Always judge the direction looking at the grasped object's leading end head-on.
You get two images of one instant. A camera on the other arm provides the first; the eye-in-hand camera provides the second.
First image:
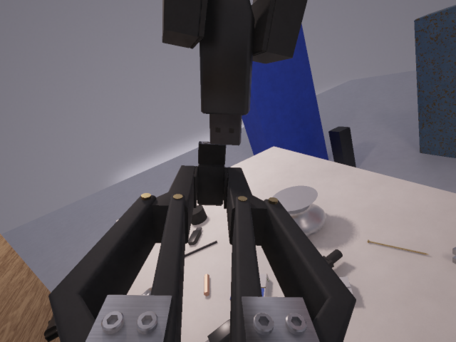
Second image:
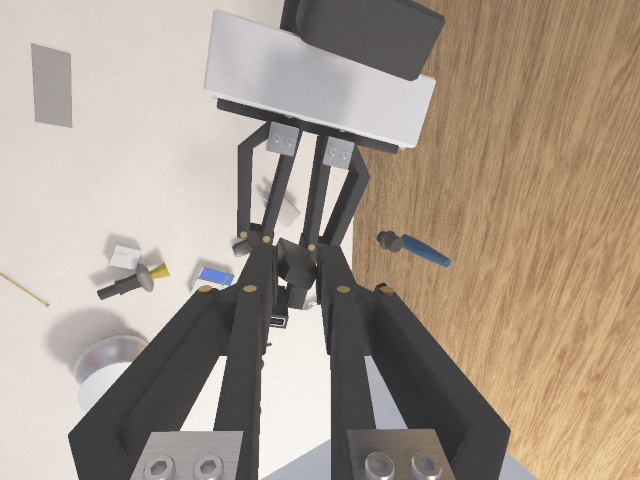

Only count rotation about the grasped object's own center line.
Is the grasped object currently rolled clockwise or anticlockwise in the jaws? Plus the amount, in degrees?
25° anticlockwise

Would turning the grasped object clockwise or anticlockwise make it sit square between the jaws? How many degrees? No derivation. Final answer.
25° clockwise
